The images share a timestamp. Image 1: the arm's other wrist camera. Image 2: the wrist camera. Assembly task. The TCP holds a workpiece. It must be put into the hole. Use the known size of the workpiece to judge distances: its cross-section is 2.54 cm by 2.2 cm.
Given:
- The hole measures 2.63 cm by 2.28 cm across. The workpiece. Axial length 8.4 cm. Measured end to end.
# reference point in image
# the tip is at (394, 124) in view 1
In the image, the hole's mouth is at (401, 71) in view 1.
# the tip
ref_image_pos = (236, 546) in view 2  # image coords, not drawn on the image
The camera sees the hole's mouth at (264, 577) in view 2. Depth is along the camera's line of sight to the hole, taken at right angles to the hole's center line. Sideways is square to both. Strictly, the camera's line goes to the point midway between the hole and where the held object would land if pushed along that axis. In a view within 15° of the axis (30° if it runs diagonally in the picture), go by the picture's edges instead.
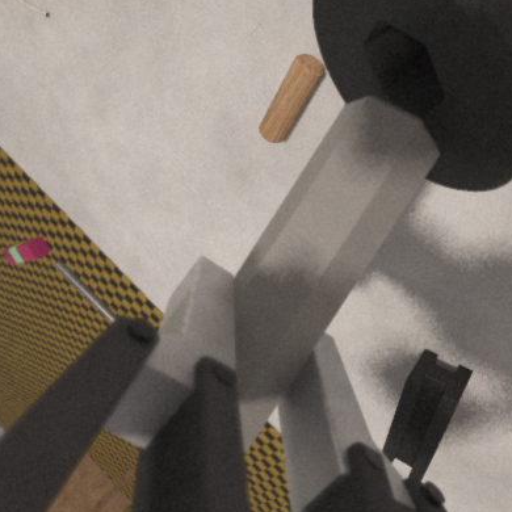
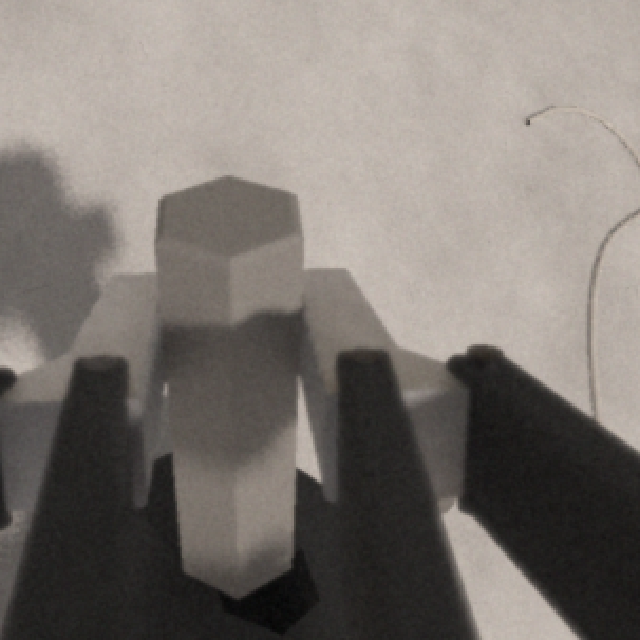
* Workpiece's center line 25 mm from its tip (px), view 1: (336, 214)
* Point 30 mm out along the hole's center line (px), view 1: (303, 153)
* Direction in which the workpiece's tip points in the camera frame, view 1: [0.54, -0.84, -0.03]
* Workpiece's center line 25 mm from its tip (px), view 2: (235, 468)
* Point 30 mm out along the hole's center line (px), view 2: (311, 491)
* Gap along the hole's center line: 8 mm
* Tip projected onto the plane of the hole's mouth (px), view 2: (226, 567)
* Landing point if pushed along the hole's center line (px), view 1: (419, 103)
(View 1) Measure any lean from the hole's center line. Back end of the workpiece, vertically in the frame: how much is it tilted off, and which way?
18°, down
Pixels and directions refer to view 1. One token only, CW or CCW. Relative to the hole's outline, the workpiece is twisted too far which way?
CW
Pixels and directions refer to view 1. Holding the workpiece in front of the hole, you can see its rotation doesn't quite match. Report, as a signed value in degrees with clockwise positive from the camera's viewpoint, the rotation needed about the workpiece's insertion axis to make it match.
-14 degrees
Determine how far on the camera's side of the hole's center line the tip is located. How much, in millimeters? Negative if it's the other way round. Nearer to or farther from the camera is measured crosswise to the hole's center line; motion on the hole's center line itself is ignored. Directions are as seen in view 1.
-3
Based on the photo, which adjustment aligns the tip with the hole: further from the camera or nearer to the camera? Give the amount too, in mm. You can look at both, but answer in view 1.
3 mm nearer
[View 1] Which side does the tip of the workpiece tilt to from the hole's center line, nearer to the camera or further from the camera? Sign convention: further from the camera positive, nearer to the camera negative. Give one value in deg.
-4
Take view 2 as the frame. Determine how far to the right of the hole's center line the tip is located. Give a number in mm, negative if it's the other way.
-8
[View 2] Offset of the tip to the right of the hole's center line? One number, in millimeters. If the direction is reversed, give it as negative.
-8
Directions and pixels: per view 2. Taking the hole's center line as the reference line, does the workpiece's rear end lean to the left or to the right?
Left
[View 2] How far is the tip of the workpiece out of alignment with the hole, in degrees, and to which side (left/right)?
16 degrees, right
